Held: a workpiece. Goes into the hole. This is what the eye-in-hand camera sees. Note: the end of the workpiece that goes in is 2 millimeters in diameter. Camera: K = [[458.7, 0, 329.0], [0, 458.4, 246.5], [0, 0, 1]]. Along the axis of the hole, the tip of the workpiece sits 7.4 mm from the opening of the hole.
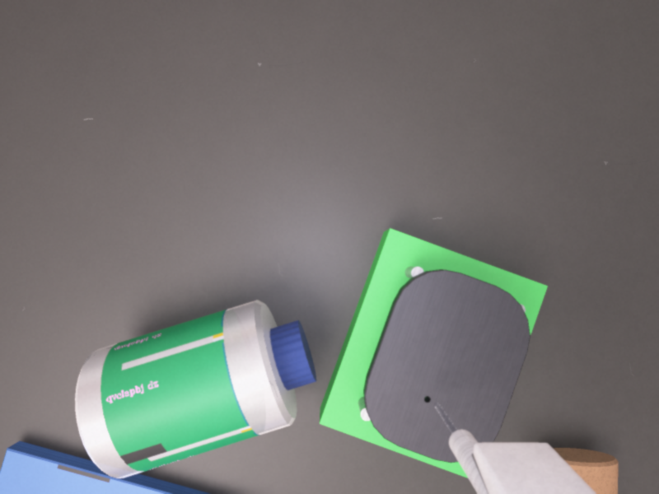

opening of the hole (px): (427, 399)
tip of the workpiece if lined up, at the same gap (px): (431, 405)
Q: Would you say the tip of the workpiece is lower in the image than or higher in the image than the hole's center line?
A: higher
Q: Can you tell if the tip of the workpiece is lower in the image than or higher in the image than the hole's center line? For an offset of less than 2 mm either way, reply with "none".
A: none
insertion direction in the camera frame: [-0.01, 0.03, 1.00]
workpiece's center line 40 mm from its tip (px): (469, 454)
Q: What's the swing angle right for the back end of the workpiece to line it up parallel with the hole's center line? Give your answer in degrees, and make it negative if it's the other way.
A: 0
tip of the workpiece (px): (435, 402)
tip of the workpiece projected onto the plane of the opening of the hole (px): (430, 396)
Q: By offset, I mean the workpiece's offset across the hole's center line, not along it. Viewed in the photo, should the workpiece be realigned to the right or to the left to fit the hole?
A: Left
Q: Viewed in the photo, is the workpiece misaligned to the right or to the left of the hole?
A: Right
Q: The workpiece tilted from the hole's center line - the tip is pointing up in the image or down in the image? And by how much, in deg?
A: up, 3°
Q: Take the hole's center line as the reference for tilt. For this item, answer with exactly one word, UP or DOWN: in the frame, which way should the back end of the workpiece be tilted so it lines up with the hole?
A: UP
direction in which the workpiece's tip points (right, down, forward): [0.00, -0.01, 1.00]
